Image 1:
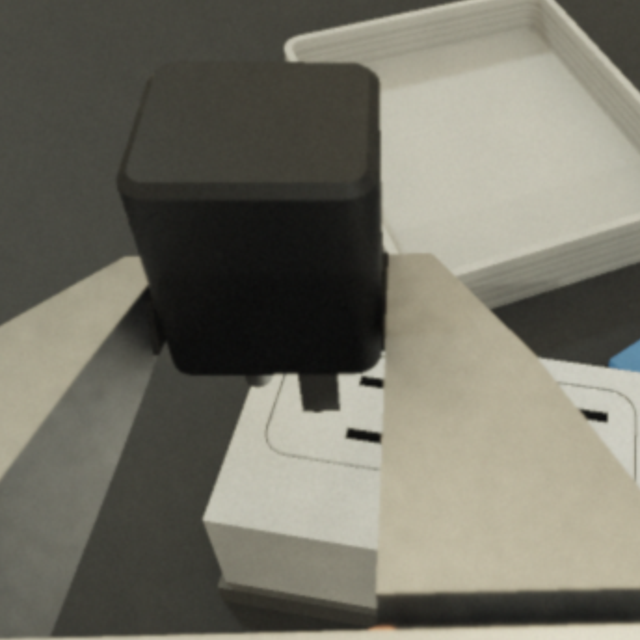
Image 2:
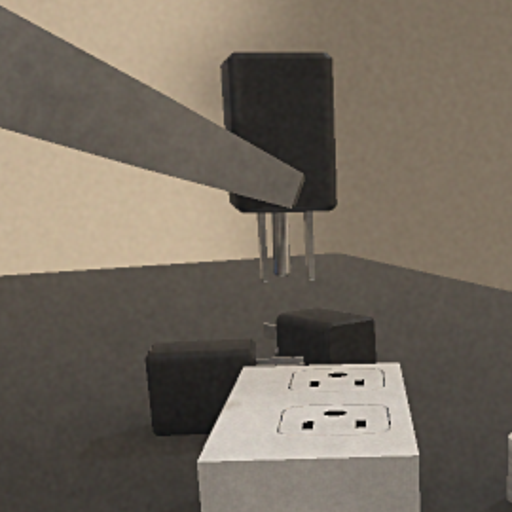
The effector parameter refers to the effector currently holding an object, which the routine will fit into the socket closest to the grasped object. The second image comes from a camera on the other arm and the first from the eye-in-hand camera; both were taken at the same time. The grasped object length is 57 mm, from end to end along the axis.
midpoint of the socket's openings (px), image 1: (346, 404)
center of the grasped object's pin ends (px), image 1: (294, 377)
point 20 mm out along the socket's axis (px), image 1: (340, 346)
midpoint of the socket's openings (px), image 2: (337, 379)
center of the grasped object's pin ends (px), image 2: (285, 277)
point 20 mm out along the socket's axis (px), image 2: (334, 308)
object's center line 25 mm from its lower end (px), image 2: (280, 184)
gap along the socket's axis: 28 mm
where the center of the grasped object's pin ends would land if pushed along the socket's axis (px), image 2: (290, 377)
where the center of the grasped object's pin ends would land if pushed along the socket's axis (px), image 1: (307, 460)
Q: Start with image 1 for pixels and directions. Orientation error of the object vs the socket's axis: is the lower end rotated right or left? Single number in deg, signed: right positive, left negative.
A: -1
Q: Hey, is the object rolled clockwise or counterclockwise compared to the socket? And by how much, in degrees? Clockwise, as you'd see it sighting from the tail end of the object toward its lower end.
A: counterclockwise, 11°
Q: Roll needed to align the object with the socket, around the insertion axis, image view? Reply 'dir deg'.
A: cw 11
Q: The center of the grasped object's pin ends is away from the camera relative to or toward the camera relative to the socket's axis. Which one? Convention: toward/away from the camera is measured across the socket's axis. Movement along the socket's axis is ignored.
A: toward
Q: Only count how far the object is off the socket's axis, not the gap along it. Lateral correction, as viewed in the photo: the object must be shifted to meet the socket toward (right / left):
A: Right
